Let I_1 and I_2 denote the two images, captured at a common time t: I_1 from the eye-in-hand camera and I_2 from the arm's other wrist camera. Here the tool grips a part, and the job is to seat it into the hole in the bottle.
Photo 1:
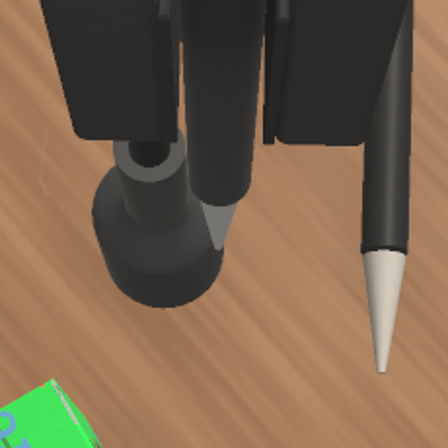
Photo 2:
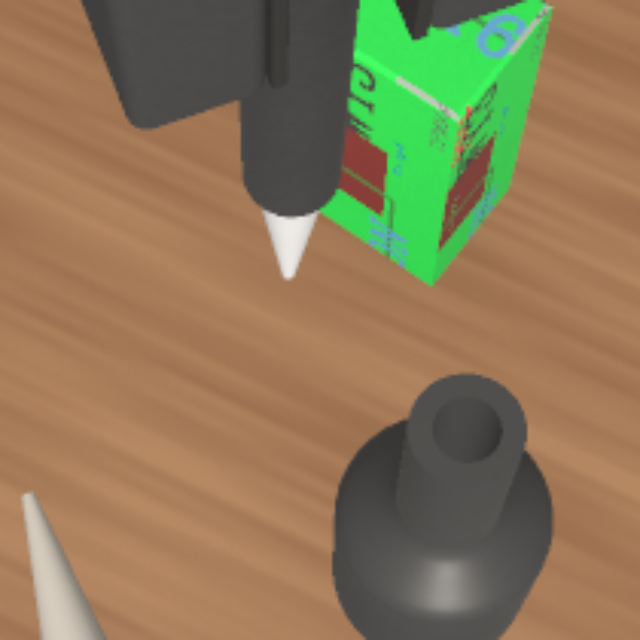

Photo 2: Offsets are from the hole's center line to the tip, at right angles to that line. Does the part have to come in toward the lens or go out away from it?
in
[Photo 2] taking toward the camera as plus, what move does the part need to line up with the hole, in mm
+11.3 mm
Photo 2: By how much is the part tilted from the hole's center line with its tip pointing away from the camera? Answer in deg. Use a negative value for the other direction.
3.8
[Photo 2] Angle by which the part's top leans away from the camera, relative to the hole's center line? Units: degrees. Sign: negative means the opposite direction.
-3.8
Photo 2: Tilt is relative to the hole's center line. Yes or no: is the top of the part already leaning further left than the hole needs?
no
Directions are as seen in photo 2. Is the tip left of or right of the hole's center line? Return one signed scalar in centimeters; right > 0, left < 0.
-1.84
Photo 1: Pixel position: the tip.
x=218, y=246
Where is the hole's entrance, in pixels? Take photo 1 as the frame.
x=149, y=147
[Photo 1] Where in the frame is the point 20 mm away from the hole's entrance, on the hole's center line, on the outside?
x=140, y=90
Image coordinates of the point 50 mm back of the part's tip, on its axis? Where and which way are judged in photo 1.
x=221, y=60
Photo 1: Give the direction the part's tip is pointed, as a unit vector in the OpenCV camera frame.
[-0.02, 0.24, 0.97]
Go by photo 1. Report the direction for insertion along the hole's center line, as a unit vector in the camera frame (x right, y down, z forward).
[-0.02, 0.17, 0.99]
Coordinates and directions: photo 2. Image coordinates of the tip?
x=288, y=272
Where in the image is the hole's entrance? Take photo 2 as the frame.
x=467, y=429
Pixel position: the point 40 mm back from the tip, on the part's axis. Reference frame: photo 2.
x=295, y=71
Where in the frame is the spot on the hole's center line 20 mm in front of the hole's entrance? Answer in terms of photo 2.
x=488, y=352
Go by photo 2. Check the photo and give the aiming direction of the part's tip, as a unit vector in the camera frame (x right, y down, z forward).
[-0.02, 0.24, 0.97]
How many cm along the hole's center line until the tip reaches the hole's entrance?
0.75 cm
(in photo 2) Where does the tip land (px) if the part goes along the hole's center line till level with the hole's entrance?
x=289, y=304
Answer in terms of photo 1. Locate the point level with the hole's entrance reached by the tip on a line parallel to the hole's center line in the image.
x=218, y=261
